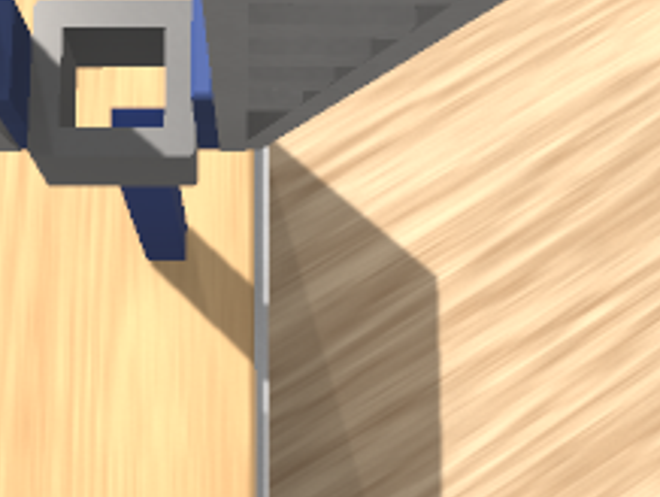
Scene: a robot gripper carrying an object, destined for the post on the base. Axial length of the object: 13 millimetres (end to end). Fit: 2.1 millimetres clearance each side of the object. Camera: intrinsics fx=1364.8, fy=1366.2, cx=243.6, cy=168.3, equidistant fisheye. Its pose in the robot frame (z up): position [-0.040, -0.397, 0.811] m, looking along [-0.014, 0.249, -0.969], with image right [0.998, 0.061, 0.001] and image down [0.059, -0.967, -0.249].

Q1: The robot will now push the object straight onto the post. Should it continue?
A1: Yes. It's lined up and straight, so slide it straight on.

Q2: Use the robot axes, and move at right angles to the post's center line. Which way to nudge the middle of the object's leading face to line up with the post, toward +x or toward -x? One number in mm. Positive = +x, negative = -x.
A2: 1.0

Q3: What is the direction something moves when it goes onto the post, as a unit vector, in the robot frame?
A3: [0.00, 0.00, -1.00]

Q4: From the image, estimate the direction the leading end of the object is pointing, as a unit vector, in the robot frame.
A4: [0.00, 0.01, -1.00]

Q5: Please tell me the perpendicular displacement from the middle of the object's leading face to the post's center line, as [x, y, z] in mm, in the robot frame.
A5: [1.0, 0.1, 0.0]

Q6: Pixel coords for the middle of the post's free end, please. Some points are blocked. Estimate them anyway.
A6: (136, 130)

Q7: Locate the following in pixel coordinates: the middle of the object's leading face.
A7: (123, 113)

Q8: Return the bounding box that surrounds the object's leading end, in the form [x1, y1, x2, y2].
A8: [45, 40, 200, 187]

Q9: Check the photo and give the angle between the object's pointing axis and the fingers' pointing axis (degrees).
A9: 2

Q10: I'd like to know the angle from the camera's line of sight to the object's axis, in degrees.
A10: 17

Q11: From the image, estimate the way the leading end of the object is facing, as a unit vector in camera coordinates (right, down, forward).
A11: [0.00, 0.24, 0.97]

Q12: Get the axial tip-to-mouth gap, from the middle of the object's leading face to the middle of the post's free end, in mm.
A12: 7.3

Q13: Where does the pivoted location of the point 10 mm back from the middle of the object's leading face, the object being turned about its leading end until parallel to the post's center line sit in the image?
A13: (115, 85)

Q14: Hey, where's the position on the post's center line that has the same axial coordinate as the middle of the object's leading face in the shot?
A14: (132, 112)

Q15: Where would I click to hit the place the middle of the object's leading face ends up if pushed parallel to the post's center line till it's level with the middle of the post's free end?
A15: (128, 131)

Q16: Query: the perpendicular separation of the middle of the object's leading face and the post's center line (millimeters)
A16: 1.0
